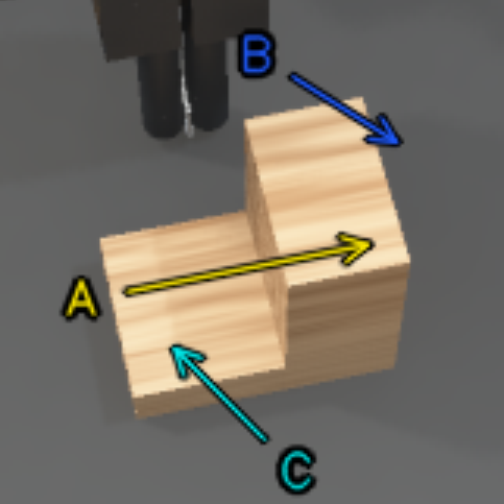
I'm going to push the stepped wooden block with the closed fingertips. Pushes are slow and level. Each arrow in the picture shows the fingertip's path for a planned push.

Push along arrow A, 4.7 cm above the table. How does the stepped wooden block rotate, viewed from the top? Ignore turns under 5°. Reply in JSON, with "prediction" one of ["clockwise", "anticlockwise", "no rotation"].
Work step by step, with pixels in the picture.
The push goes from (127, 291) to (367, 244).
In the picture, it goes mostly right.
The center of mass is at (289, 264). Projected to the push's height, it's at (290, 233).
The push's line passes below the center of mass.
Pushing right, below the center of mass, turns it counterclockwise.
Answer: {"prediction": "anticlockwise"}
